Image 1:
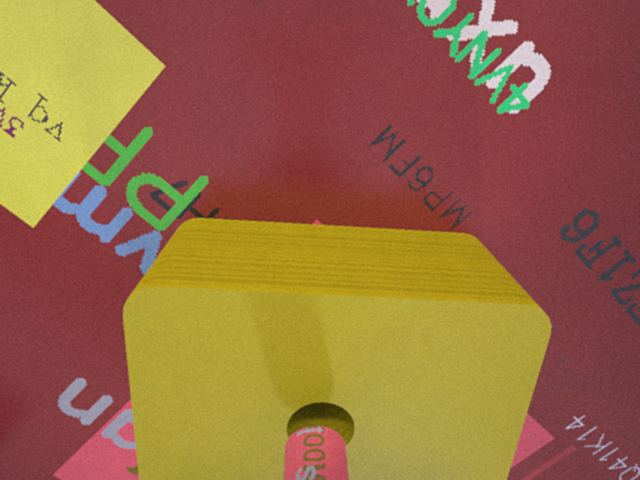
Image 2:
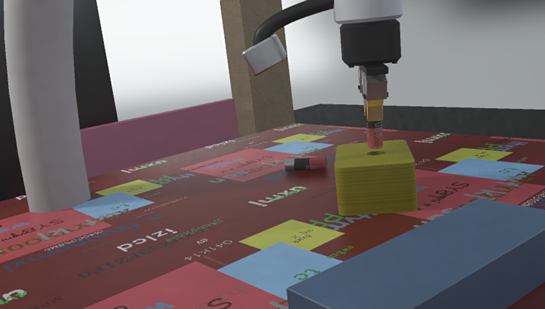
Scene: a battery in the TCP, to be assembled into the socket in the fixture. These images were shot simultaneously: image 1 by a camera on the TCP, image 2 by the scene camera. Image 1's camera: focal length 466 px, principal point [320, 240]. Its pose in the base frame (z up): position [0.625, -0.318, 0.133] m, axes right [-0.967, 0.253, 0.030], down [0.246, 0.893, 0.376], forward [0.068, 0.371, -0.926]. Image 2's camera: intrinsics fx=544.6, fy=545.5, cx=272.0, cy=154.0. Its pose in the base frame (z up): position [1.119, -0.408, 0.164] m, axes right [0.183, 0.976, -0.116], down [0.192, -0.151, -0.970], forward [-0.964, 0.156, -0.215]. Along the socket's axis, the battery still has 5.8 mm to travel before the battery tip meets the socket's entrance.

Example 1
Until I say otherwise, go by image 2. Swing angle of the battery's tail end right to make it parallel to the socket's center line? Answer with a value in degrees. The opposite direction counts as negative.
-1
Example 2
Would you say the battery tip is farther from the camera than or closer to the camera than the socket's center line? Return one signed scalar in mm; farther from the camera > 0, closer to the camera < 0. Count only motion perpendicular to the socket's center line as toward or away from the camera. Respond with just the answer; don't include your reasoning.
-1.4
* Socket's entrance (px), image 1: [320, 429]
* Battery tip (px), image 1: [315, 447]
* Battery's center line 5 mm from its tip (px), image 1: [315, 465]
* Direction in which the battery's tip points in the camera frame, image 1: [-0.03, -0.39, 0.92]
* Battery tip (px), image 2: [375, 147]
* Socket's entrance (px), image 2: [375, 153]
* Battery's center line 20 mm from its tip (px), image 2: [374, 126]
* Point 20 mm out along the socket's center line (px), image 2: [374, 132]
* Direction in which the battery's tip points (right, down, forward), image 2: [0.10, 0.97, 0.22]
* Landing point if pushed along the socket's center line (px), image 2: [375, 153]
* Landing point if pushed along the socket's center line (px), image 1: [314, 429]
